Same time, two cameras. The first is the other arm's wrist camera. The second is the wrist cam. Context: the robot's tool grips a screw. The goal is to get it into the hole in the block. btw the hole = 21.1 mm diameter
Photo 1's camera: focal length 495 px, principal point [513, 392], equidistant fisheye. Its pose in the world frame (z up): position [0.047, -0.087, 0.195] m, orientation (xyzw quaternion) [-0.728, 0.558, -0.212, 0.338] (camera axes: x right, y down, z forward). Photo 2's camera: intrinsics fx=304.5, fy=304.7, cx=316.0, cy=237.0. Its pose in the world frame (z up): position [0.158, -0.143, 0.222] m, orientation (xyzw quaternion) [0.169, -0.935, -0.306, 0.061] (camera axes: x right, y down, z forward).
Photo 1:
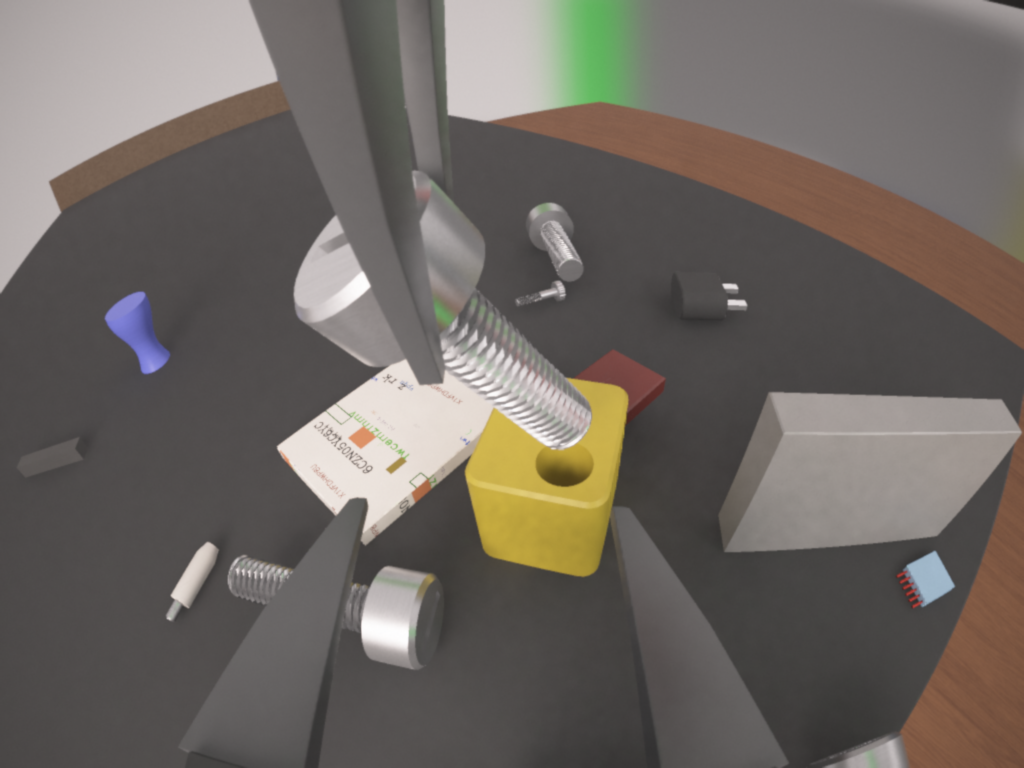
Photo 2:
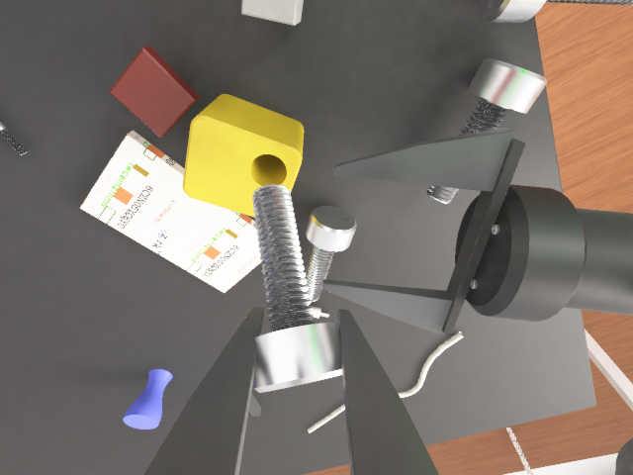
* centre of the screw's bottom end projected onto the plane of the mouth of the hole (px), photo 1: [564, 472]
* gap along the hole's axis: 26 mm
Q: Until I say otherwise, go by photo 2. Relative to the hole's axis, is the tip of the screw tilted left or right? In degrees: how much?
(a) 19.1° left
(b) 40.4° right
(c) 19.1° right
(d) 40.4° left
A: a
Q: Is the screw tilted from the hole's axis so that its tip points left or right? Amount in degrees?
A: 19.1° left
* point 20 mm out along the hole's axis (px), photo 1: [564, 425]
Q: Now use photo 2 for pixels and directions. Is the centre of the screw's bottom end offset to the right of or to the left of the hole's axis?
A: right
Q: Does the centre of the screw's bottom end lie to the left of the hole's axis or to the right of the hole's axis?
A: right
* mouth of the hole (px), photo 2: [268, 171]
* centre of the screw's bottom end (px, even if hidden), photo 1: [564, 421]
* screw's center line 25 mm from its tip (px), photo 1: [523, 385]
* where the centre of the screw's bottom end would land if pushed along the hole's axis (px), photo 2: [276, 172]
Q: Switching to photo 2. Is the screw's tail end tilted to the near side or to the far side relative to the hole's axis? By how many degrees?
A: 25.8° to the far side
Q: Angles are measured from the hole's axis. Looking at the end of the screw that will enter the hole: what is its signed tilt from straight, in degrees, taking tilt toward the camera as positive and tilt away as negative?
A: 25.8°
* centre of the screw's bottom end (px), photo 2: [271, 194]
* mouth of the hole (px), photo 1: [564, 463]
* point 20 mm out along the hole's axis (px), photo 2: [264, 187]
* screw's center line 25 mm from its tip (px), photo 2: [278, 237]
